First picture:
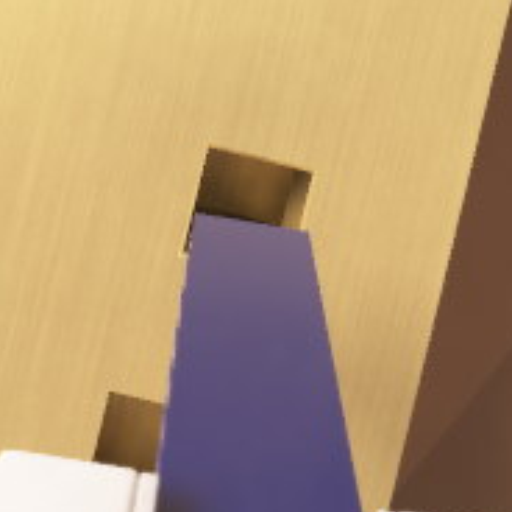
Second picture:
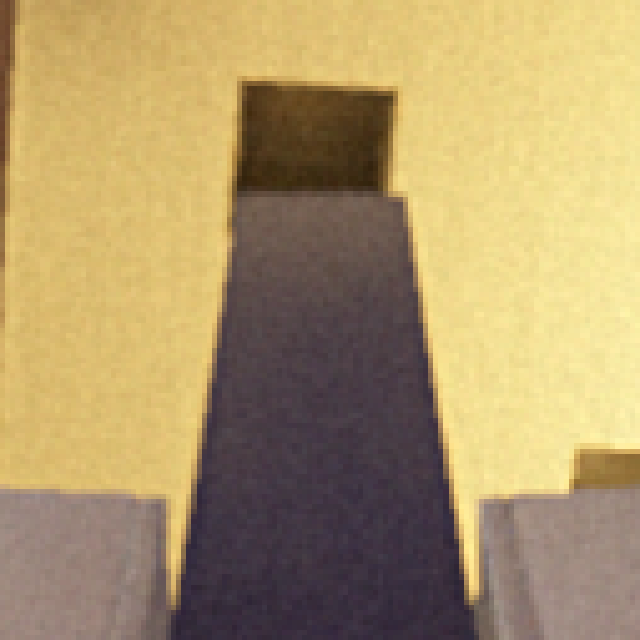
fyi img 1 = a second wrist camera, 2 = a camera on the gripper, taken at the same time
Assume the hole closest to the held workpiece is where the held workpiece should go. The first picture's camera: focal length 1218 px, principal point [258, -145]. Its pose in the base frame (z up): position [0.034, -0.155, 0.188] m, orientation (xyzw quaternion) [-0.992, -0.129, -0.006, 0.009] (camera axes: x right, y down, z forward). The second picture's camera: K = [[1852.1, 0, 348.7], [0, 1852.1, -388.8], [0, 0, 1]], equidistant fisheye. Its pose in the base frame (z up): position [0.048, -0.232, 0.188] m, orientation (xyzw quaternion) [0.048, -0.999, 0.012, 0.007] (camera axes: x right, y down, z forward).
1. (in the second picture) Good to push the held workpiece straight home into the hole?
Not yet. Roll the held workpiece 5° clockwise, as seen from its rear end. Shift the held workpiece 0.8 mm left and 0.6 mm towards the camera. Then push it straight in.
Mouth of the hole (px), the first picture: [247, 213]
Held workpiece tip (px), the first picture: [242, 279]
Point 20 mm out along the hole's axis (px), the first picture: [249, 270]
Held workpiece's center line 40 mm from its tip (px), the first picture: [243, 497]
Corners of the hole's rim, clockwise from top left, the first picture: [208, 147], [313, 173], [287, 280], [182, 254]
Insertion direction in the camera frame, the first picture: [-0.01, 0.02, 1.00]
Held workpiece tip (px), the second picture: [321, 274]
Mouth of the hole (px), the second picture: [311, 162]
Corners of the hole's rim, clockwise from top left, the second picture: [237, 79], [398, 92], [384, 243], [226, 231]
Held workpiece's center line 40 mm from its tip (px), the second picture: [322, 561]
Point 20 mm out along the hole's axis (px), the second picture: [310, 242]
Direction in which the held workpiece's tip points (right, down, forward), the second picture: [-0.01, 0.02, 1.00]
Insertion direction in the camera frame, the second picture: [-0.01, 0.02, 1.00]
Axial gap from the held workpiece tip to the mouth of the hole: 24.9 mm
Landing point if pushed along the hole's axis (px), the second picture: [321, 170]
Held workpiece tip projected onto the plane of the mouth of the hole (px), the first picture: [242, 207]

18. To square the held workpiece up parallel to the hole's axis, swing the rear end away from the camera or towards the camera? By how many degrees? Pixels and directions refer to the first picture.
0°
